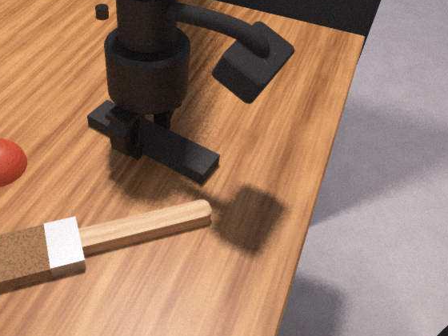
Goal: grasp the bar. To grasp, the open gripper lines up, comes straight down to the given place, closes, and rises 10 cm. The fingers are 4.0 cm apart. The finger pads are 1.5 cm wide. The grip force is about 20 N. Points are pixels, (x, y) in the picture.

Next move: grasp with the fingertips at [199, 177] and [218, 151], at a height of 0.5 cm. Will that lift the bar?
No
